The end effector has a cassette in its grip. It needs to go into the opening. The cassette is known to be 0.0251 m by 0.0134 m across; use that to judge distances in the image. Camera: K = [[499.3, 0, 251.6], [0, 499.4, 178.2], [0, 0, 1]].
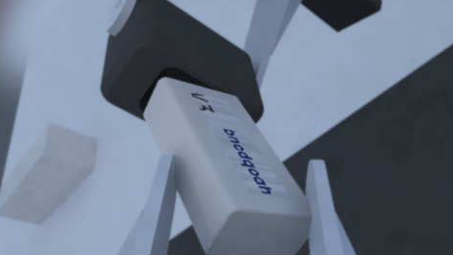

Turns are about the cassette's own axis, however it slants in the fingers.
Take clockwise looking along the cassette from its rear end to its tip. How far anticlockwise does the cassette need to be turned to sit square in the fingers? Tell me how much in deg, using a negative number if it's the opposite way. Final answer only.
29

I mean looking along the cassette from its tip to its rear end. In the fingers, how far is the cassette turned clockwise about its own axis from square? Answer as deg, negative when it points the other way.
-29

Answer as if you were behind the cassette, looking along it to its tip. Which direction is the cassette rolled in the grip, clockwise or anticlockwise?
Clockwise

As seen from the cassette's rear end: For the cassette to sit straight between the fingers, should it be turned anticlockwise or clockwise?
Anticlockwise
